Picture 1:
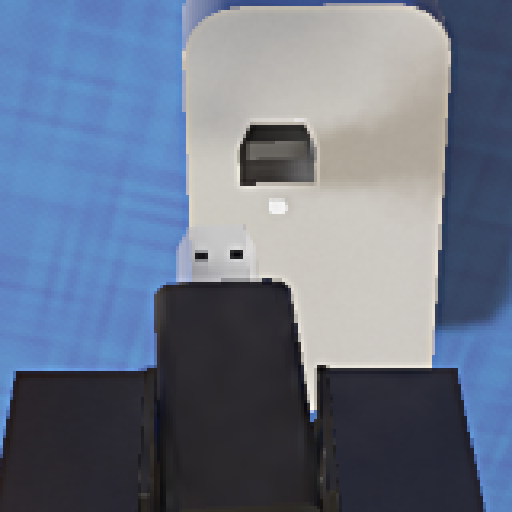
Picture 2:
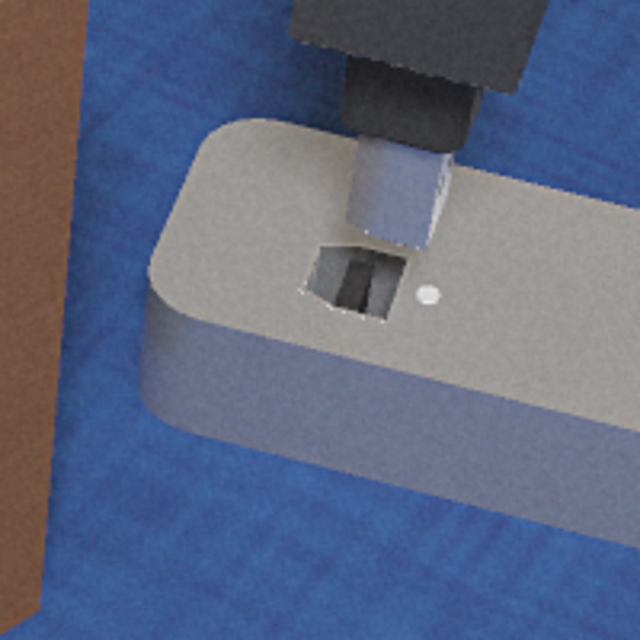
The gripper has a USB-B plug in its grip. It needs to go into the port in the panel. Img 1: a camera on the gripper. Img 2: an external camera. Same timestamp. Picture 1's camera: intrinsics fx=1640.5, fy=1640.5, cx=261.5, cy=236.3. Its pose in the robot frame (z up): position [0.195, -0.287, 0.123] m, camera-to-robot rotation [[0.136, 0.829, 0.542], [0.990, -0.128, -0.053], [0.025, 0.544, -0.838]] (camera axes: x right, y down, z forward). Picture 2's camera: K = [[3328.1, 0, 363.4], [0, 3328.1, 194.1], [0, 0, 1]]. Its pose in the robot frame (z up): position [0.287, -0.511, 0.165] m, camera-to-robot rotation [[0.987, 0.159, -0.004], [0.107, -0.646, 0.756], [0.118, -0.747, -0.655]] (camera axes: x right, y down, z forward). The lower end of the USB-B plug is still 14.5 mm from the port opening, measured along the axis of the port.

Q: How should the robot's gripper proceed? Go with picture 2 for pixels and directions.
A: Swing the USB-B plug's back end 3° toward the viewer, pivoting on its leading end. Move the USB-B plug 2.5 mm to the left and 7.2 mm away from the viewer. Then slide it straight in.
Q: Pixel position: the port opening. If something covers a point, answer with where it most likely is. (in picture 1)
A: [277, 153]
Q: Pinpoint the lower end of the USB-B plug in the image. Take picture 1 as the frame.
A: [216, 253]
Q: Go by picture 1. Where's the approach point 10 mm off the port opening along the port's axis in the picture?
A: [280, 201]
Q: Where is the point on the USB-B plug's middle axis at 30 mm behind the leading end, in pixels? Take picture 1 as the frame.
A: [234, 442]
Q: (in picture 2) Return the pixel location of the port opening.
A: [354, 278]
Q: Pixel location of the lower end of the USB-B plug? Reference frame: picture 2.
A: [394, 213]
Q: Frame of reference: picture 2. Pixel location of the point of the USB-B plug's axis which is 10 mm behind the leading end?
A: [411, 119]
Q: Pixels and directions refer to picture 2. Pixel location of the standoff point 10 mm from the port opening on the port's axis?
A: [368, 193]
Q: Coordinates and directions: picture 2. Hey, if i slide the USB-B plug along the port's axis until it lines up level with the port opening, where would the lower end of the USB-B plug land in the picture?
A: [373, 338]
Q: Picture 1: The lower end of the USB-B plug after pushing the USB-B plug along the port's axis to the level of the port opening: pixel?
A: [215, 181]
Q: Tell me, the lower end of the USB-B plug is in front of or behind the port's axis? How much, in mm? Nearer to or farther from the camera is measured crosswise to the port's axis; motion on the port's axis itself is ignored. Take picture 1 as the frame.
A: Behind, 3.3 mm
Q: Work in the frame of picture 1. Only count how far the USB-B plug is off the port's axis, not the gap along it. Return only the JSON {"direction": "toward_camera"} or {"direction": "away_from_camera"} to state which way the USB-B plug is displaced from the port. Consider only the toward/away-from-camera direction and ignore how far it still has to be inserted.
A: {"direction": "away_from_camera"}
